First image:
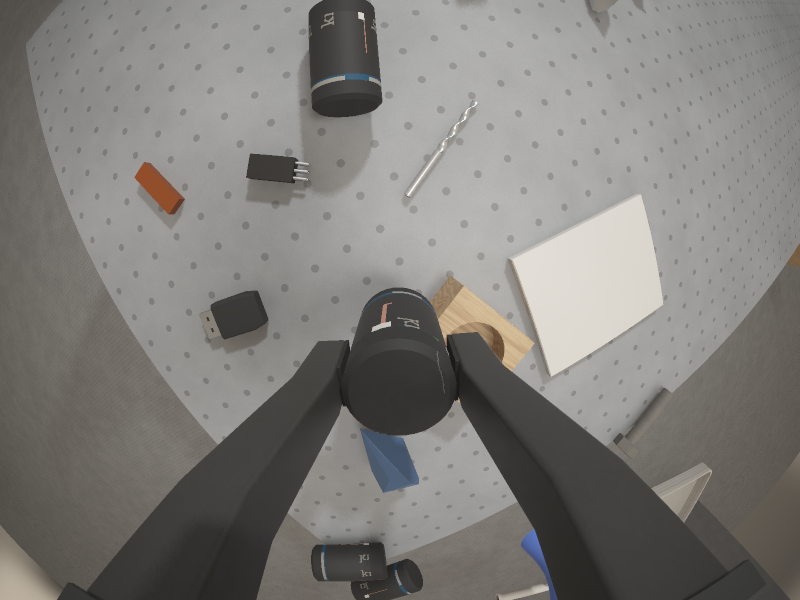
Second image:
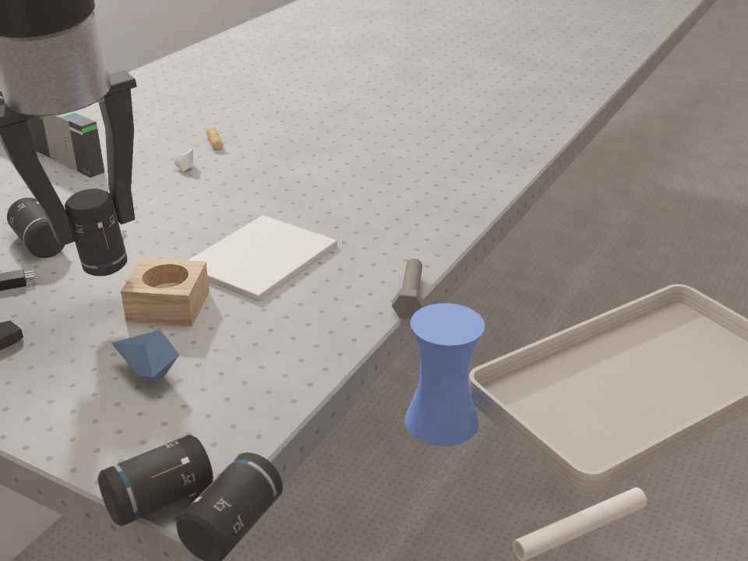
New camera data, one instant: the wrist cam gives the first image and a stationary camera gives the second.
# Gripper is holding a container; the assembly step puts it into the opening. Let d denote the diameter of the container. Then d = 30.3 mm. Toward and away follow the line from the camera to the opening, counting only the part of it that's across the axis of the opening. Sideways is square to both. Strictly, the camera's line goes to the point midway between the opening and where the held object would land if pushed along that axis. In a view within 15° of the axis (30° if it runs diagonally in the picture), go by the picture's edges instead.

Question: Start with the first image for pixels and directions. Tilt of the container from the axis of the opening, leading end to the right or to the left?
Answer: right

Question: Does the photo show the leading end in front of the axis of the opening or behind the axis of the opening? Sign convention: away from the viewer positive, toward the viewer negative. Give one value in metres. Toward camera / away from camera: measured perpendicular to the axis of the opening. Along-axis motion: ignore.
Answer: -0.0334

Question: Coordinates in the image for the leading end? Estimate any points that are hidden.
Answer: (398, 323)

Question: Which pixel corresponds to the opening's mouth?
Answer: (472, 354)

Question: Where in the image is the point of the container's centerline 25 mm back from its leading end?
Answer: (398, 349)

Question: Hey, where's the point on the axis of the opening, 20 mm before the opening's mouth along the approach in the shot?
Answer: (486, 374)

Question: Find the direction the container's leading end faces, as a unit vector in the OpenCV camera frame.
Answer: [-0.01, -0.29, 0.96]

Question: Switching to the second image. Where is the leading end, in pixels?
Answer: (105, 264)

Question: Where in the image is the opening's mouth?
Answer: (165, 275)

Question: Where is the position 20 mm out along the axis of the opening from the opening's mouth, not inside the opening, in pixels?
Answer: (162, 250)

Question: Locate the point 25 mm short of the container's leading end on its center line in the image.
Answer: (97, 234)

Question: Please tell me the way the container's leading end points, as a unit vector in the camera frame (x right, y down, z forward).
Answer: [0.05, 0.80, 0.59]

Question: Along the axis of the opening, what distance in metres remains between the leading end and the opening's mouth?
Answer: 0.0091 m

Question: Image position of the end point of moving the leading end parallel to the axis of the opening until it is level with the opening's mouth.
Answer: (107, 276)

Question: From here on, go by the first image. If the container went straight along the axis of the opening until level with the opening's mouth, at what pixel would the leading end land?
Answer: (396, 316)

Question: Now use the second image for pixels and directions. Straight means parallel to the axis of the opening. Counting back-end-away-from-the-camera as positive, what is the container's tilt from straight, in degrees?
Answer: -3 degrees
